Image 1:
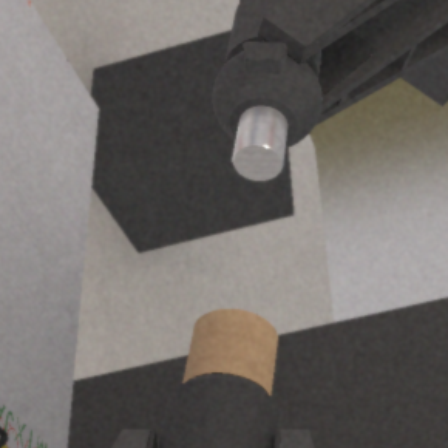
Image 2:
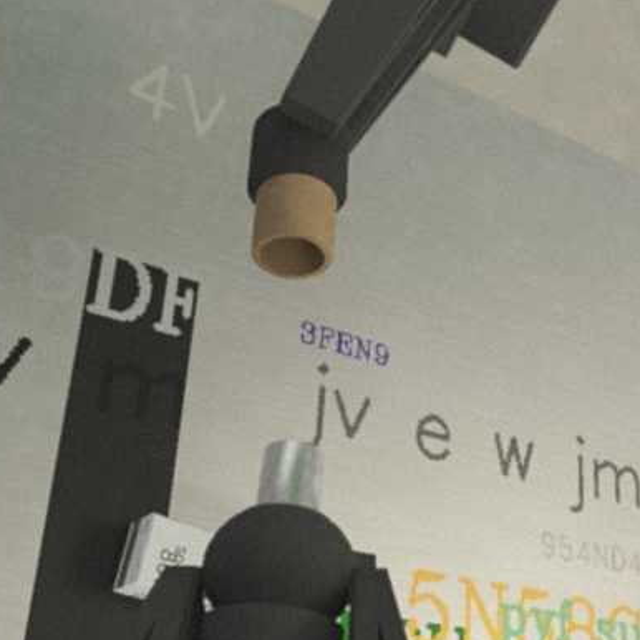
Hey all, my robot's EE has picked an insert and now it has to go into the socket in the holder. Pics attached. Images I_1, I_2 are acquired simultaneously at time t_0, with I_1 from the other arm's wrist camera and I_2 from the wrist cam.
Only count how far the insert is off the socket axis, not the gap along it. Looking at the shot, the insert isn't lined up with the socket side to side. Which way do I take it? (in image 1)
Right
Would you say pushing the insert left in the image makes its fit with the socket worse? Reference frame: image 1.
Yes
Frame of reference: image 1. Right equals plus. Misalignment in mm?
-0.7 mm
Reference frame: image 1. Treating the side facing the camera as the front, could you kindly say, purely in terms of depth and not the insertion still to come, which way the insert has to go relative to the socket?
Toward the back
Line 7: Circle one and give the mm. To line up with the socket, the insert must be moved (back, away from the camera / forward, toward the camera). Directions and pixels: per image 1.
Back, away from the camera, 2.0 mm
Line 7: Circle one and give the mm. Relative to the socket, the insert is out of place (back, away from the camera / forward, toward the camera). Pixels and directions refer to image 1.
Forward, toward the camera, 2.0 mm
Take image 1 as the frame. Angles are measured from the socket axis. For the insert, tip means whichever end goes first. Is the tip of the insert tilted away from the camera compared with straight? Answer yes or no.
no
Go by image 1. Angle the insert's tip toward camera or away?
away
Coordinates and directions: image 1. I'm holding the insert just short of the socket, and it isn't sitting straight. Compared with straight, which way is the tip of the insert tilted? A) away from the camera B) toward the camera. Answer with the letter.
B
